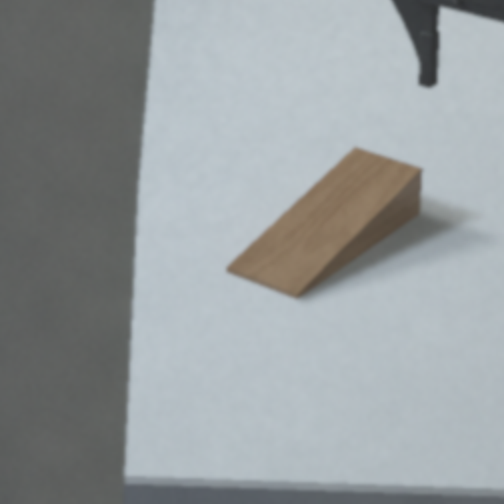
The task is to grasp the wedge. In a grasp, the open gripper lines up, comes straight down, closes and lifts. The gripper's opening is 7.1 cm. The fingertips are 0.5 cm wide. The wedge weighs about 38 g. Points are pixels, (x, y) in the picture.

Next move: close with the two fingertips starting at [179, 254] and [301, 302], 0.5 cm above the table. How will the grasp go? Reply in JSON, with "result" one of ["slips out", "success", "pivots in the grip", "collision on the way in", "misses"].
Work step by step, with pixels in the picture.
Way in: clear.
Between the pads: nothing. They close 1.5 cm to the side of it.
Answer: {"result": "misses"}
